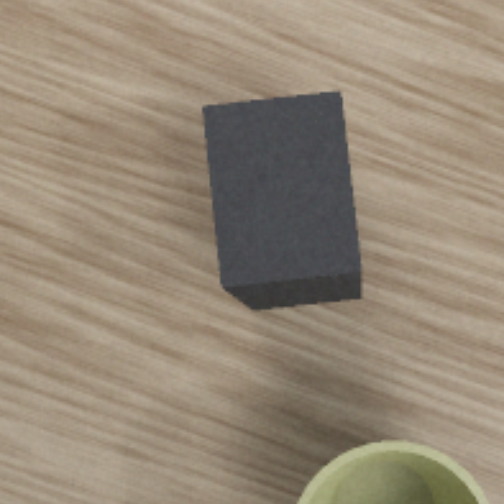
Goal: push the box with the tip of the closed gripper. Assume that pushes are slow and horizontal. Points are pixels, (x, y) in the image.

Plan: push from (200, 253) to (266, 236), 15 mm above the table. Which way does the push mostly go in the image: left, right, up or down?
right

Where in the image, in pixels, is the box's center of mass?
(291, 214)

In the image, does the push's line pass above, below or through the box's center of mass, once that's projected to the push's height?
Through it

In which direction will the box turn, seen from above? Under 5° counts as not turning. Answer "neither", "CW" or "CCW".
neither
